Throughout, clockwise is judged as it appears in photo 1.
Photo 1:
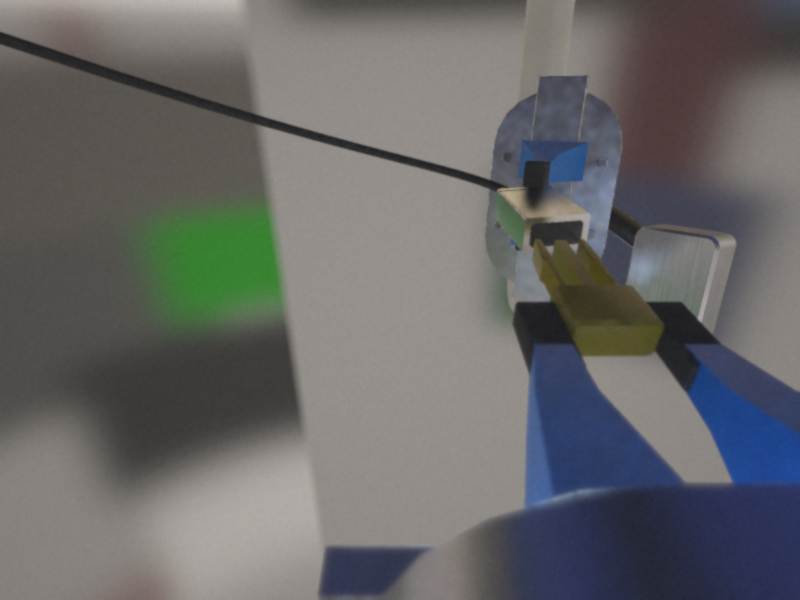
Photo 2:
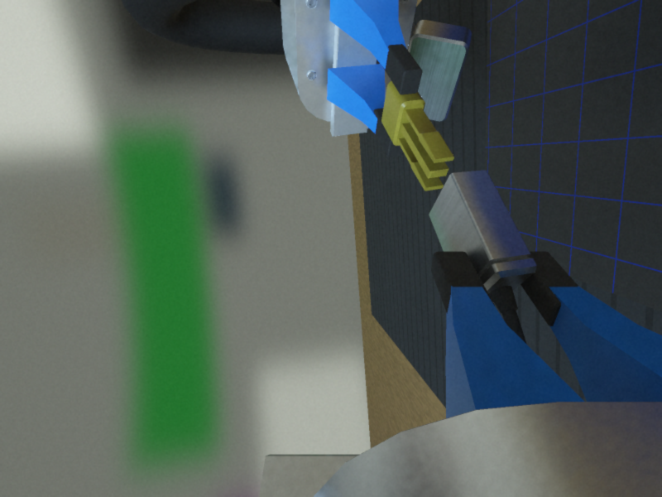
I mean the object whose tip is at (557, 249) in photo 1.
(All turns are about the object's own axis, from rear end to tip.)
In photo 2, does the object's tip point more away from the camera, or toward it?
toward
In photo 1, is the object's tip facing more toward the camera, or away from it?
away
